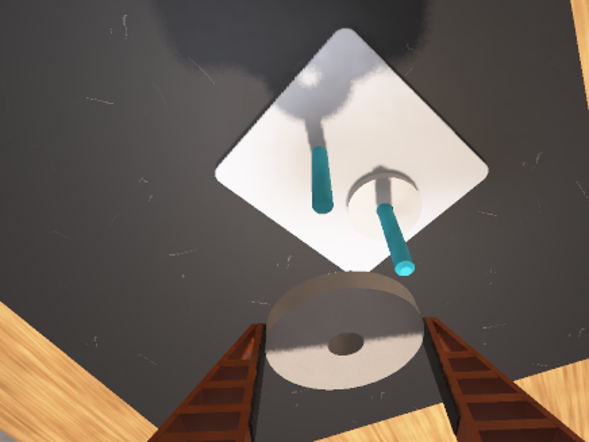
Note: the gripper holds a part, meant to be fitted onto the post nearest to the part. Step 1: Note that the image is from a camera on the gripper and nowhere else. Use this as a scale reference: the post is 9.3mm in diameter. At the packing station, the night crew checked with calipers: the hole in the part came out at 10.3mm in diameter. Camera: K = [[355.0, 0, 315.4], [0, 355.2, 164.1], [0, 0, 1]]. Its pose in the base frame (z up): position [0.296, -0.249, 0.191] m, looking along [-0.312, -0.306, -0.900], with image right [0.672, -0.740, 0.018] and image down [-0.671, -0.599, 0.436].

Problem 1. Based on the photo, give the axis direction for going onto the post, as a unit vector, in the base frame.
[0.00, 0.00, -1.00]

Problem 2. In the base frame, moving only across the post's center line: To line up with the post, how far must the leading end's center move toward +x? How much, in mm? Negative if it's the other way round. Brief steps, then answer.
Move to the right ≈ -3.3 mm, along [0.73, -0.68, 0.00]
Move away from the viewer ≈ -6.4 mm, along [-0.68, -0.73, 0.00]
x: -3.3 × 0.73 + -6.4 × -0.68 = 1.9 mm
Answer: 1.9

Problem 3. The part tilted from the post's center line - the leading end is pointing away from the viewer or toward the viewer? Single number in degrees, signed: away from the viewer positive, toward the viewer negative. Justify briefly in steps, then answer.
Leading end at (342, 325)
10 mm back along its center line: (348, 357)
If it were straight, that would be at (345, 356)
The difference has a component of 1.7 px away from the viewer
At about 2.45 px/mm, that's 1.7 / 2.45 = 0.7 mm
Its back end leans asin(0.7 / 10) = 4° that way, so its leading end points toward the viewer
Answer: -4

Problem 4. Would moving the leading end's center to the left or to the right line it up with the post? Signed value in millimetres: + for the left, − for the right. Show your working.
Leading end at (342, 325), post at (322, 207)
Gap along the axis ≈ 54.0 mm
Pushed straight on, it lands at (331, 219)
Its miss has a component of 7.8 px to the right
Scale that way ≈ 2.34 px/mm
Offset = 7.8 / 2.34 = 3.3 mm
Answer: 3.3

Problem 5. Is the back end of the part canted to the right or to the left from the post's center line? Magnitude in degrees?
4° right

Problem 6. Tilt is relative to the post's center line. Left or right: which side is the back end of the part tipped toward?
Right

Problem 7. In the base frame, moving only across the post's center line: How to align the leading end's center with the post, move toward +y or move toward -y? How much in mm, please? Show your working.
Move to the right ≈ -3.3 mm, along [0.73, -0.68, 0.00]
Move away from the viewer ≈ -6.4 mm, along [-0.68, -0.73, 0.00]
y: -3.3 × -0.68 + -6.4 × -0.73 = 6.9 mm
Answer: 6.9 mm +y

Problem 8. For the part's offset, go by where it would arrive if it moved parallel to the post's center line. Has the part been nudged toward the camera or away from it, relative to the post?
Away from it

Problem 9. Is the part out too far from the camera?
Yes

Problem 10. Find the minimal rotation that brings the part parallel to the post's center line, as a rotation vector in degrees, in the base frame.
[-6, 0, 0]
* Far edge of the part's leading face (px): (345, 368)
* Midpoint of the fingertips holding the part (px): (343, 328)
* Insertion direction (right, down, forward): [-0.02, -0.44, 0.90]
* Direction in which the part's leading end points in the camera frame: [-0.09, -0.49, 0.87]
